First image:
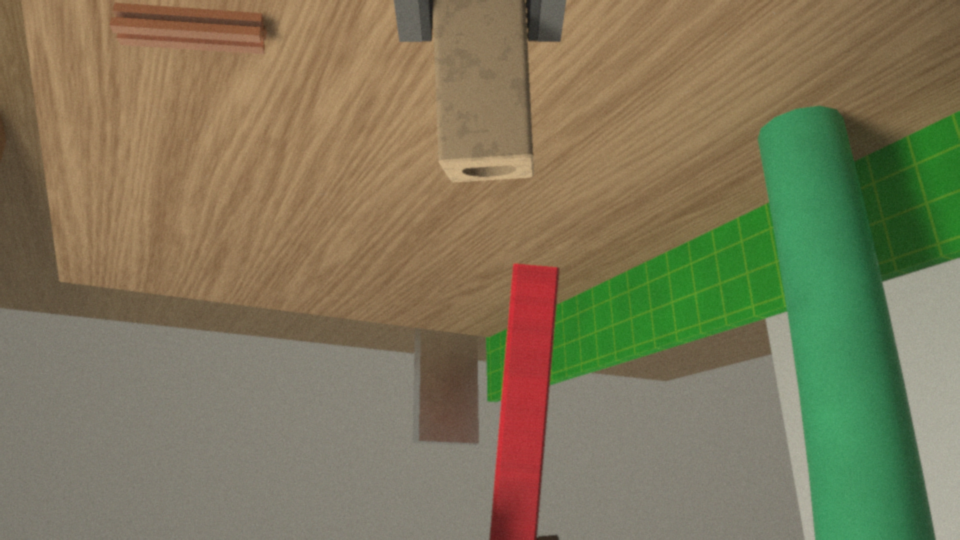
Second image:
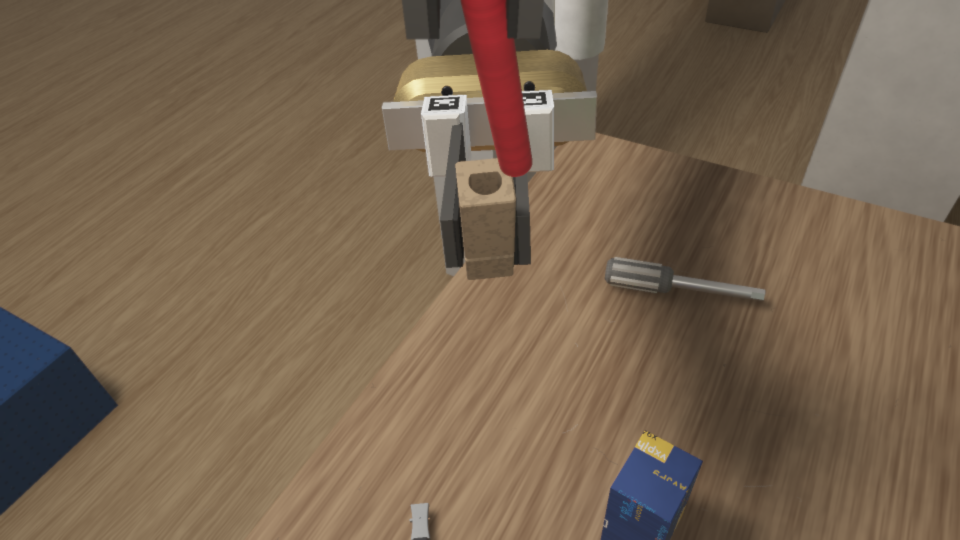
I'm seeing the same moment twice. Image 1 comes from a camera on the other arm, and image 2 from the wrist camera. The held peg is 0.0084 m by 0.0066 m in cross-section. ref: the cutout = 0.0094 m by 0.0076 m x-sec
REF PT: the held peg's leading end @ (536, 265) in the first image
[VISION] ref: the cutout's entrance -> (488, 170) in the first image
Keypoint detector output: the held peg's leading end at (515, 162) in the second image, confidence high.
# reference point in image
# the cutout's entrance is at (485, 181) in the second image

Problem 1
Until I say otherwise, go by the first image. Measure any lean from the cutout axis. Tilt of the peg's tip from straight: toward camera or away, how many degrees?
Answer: Toward, 2.5°
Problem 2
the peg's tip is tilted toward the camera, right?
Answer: yes
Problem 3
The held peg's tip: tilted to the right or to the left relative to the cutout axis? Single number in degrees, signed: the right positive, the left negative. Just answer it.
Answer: 7.6
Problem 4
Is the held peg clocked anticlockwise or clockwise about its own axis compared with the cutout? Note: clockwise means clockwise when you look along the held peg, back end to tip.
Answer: Clockwise
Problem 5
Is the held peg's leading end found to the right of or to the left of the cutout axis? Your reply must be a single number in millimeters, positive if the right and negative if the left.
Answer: 7.6
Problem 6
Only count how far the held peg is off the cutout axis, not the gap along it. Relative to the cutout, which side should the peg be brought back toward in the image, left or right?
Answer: Left
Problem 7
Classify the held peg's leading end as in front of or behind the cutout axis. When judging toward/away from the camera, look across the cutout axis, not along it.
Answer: Behind
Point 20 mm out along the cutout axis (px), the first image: (494, 286)
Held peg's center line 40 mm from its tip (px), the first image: (517, 489)
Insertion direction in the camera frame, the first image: [-0.04, -1.00, 0.09]
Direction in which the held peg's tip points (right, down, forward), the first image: [0.09, -1.00, 0.03]
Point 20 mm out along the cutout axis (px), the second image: (483, 133)
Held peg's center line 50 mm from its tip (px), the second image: (485, 7)
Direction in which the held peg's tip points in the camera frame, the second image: [0.16, 0.42, 0.89]
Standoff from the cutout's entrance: 16.3 mm
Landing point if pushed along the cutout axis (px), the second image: (514, 199)
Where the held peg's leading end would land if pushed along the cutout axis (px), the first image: (531, 177)
